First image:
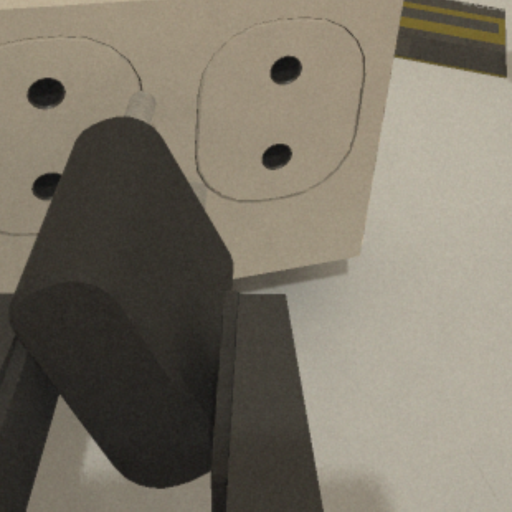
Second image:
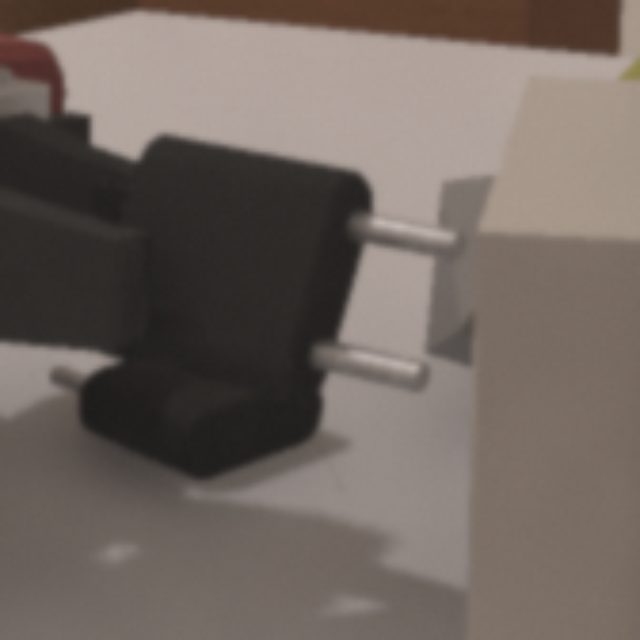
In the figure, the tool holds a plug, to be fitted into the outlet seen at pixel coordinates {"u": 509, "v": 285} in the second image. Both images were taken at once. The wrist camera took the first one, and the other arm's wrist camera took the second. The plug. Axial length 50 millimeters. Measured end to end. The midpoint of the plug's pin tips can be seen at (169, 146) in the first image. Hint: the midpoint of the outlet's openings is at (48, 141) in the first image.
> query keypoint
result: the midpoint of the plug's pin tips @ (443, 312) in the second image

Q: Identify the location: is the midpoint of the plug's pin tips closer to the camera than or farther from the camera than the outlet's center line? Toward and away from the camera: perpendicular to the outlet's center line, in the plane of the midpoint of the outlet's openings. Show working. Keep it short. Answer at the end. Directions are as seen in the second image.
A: The second image: tip at (443, 312), outlet at (509, 285)
The first image: tip at (169, 146), outlet at (48, 141)
Let g be the gap along the axis, d the offset away from the second image's camera, and s the offset downward in the second image
s ≈ 4.2 mm
In the second image it looks 8.9 mm out along the axis: 1.0 g - 0.06 d = 8.9
In the first image it looks 19.0 mm across the axis (right is positive): -0.97 d + 0.23 s = 19.0
Solving: g = 7.8 mm, d = -18.6 mm
Answer: Closer
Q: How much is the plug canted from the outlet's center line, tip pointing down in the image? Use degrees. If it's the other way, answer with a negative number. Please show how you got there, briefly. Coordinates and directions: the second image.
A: Tip at (443, 312)
30 mm back along its center line: (254, 270)
If it were straight, that would be at (228, 301)
The difference has a component of 31.9 px up in the image
At about 7.05 px/mm, that's 31.9 / 7.05 = 4.5 mm
Its rear end leans asin(4.5 / 30) = 9° that way, so its tip points down in the image
Answer: 9
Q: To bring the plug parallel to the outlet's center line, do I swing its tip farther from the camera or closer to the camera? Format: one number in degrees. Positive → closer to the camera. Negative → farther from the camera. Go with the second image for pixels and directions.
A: -17
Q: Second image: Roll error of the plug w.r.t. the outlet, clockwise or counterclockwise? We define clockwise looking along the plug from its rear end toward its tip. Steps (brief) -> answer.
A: Across its tip, its midline runs from (421, 392) to (465, 232)
Matched to the outlet, that would run from (437, 389) to (449, 232)
So it's rolled about 29° counterclockwise
Answer: Counterclockwise
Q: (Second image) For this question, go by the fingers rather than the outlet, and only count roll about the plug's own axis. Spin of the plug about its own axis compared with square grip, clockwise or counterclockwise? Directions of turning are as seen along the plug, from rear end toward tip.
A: Counterclockwise
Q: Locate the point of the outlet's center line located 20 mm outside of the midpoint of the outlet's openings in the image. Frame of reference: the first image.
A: (60, 219)
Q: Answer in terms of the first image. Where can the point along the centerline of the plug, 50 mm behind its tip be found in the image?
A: (119, 390)
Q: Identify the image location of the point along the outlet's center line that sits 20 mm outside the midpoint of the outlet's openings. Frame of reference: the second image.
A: (376, 279)
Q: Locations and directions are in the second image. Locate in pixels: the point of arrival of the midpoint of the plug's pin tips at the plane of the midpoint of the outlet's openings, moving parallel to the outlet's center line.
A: (500, 314)
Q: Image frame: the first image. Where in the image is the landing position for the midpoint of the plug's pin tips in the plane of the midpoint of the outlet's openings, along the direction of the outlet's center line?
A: (160, 120)
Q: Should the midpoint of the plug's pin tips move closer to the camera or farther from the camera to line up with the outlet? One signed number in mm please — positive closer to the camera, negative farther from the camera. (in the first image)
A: 2.0
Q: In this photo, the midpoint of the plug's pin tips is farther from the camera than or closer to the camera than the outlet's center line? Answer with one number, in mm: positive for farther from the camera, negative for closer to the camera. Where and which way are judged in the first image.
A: 2.0
